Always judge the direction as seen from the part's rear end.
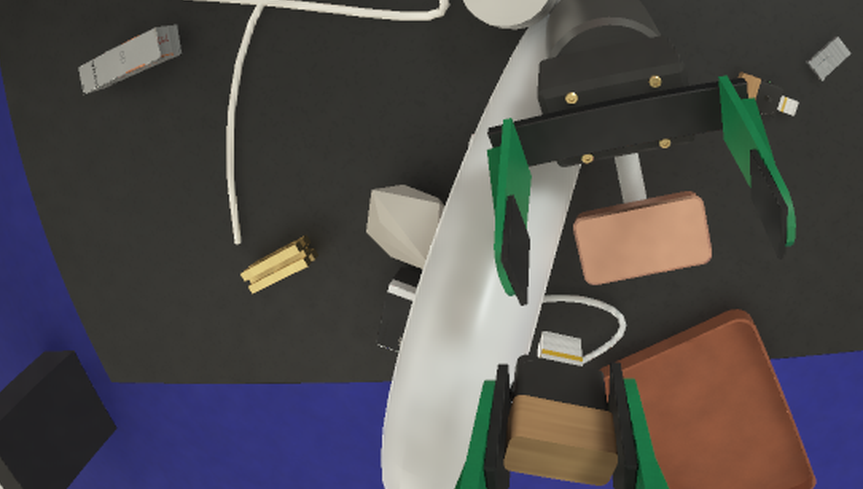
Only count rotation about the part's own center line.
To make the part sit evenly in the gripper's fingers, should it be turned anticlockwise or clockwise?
Anticlockwise
